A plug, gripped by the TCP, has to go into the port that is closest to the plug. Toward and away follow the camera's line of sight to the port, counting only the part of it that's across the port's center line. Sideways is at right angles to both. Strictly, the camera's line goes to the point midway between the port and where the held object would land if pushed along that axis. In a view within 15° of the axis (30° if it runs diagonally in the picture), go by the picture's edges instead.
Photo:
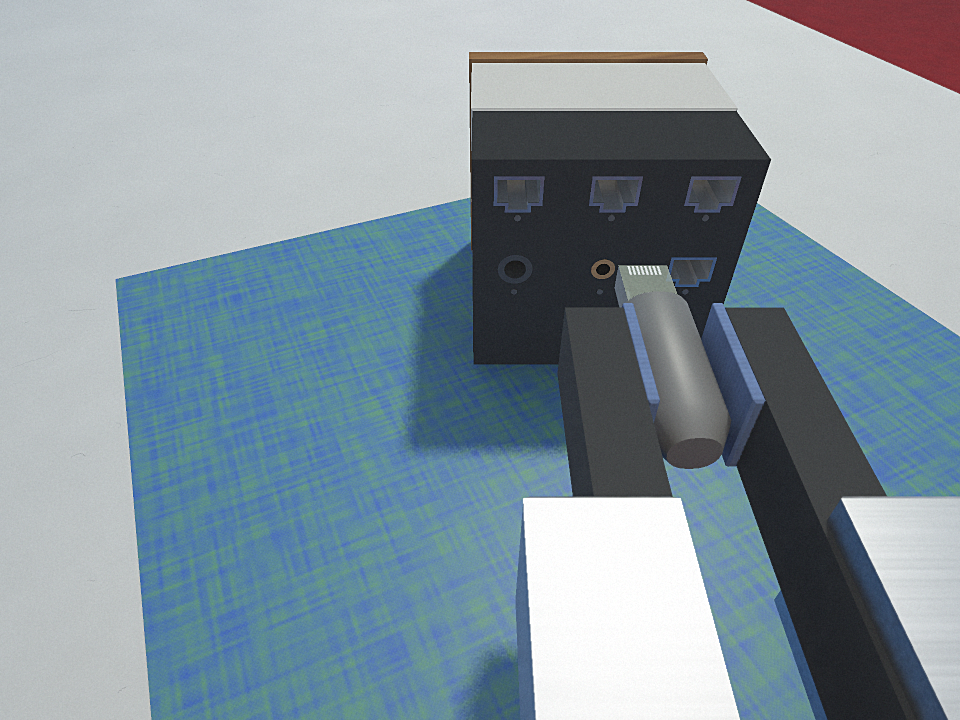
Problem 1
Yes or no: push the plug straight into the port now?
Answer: Yes. It's lined up and straight, so push it straight in.
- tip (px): [640, 276]
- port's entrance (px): [615, 191]
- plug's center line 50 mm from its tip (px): [688, 434]
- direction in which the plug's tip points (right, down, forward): [0.00, -0.69, 0.73]
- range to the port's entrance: 19.7 cm
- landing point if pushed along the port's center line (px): [614, 191]
